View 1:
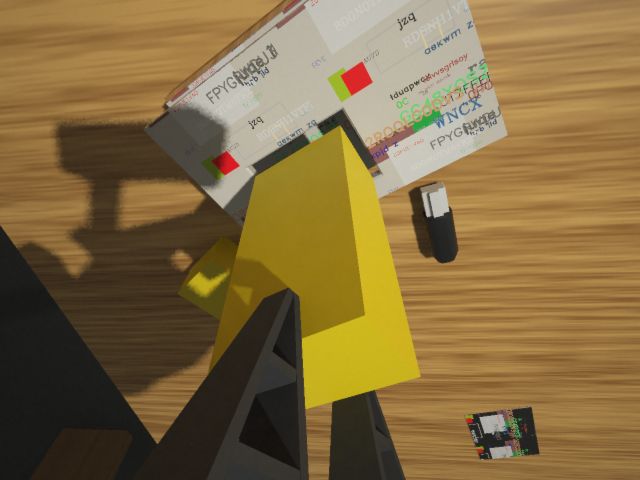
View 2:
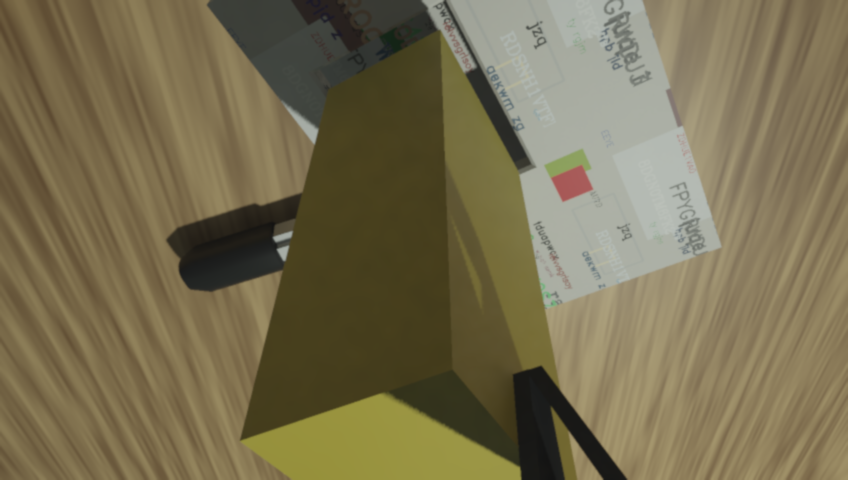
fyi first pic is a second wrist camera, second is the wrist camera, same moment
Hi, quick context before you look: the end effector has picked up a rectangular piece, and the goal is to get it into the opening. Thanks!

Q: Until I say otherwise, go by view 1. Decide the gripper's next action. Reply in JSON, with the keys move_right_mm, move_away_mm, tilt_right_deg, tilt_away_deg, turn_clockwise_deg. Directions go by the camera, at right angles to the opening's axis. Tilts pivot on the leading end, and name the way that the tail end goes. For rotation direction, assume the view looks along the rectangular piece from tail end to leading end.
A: {"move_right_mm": 0.0, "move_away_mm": 0.0, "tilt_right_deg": 0, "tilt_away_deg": 0, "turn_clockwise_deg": 0}
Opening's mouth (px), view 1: (314, 171)
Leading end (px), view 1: (314, 177)
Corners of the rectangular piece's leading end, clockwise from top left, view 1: (255, 176), (340, 125), (373, 179), (293, 220)
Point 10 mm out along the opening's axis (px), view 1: (314, 185)
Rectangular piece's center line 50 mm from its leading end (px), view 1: (314, 273)
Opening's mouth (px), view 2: (428, 122)
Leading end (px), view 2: (428, 133)
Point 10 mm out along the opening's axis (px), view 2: (428, 147)
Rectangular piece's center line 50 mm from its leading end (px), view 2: (428, 305)
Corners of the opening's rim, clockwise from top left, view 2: (313, 74), (445, 1), (532, 166), (415, 216)
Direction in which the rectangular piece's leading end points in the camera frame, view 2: [0.00, -0.66, 0.75]
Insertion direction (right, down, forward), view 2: [0.01, -0.66, 0.75]
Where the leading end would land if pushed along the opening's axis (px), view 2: (428, 122)
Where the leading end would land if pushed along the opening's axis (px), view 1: (314, 171)
